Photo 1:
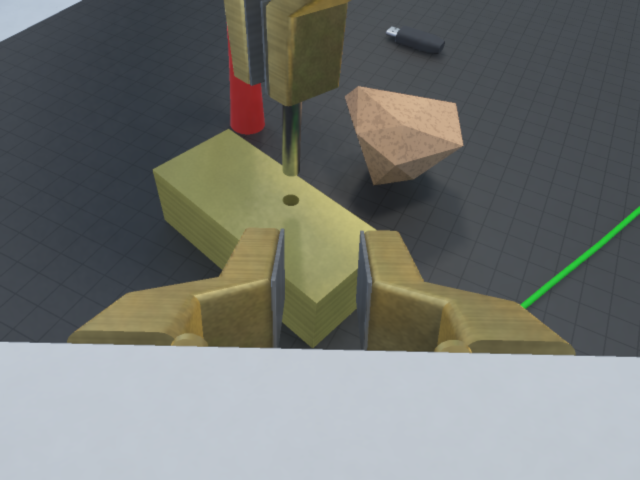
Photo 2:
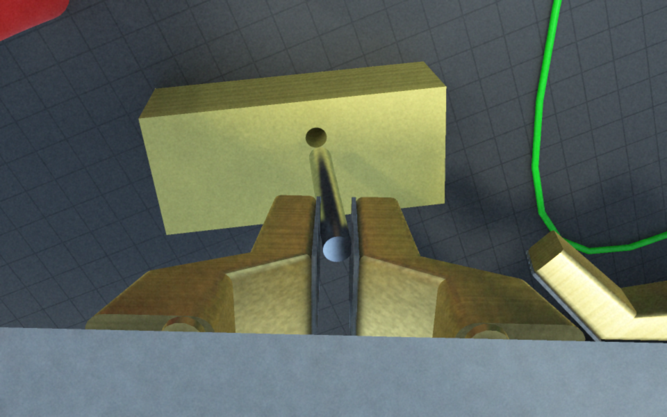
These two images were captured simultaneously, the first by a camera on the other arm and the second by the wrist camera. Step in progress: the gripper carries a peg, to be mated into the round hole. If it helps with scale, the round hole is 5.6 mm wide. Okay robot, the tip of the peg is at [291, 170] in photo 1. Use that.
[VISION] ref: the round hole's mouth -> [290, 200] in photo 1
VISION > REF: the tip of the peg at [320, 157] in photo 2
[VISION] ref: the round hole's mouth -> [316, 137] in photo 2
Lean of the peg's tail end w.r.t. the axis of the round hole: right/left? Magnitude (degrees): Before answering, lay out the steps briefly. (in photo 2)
Tip at [320, 157]
30 mm back along its center line: [331, 218]
If it were straight, that would be at [332, 218]
The difference has a component of 0.2 px left
At about 5.1 px/mm, that's 0.2 / 5.1 = 0.0 mm
Its tail end leans asin(0.0 / 30) = 0° that way
=> 0°
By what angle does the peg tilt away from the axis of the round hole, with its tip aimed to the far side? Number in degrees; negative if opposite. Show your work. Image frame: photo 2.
Tip at [320, 157]
30 mm back along its center line: [331, 218]
If it were straight, that would be at [332, 218]
The difference has a component of 0.2 px to the far side
At about 4.43 px/mm, that's 0.2 / 4.43 = 0.0 mm
Its tail end leans asin(0.0 / 30) = 0° that way
=> 0
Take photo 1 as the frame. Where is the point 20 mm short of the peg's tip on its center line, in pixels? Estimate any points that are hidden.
[292, 117]
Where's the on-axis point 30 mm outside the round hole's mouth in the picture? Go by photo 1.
[292, 125]
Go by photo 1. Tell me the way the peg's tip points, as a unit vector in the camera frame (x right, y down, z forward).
[-0.05, 0.67, 0.74]
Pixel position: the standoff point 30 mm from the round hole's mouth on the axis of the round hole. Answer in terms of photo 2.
[326, 188]
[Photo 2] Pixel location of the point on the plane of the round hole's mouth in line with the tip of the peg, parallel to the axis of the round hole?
[316, 137]
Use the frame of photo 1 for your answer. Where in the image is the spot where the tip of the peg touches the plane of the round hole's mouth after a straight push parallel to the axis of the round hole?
[290, 200]
